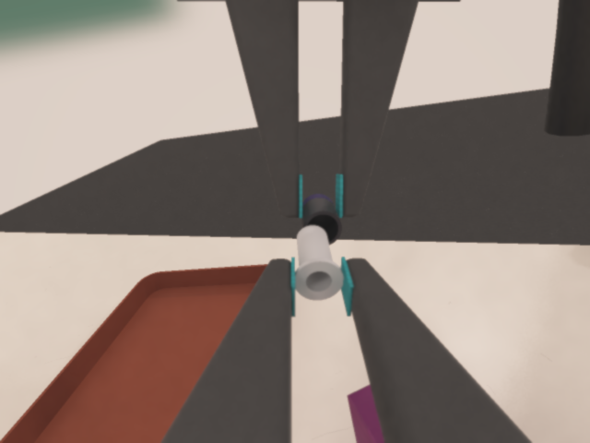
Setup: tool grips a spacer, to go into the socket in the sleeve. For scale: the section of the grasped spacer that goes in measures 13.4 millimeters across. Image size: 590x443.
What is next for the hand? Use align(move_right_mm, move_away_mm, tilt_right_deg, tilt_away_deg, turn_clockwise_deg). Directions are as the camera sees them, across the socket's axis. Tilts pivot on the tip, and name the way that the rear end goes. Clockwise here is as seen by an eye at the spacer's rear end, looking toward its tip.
align(5.5, -2.9, 1, -6, 0)

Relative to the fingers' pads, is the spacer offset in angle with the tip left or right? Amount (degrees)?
2° left

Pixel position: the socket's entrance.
(322, 229)

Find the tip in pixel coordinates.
(311, 238)

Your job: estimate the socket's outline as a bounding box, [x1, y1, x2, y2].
[306, 214, 338, 243]

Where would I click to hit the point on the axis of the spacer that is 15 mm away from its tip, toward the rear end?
(315, 258)

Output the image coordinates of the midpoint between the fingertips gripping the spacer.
(317, 270)

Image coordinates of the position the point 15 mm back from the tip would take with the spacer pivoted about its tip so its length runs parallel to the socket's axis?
(314, 255)

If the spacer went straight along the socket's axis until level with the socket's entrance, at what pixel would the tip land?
(311, 237)
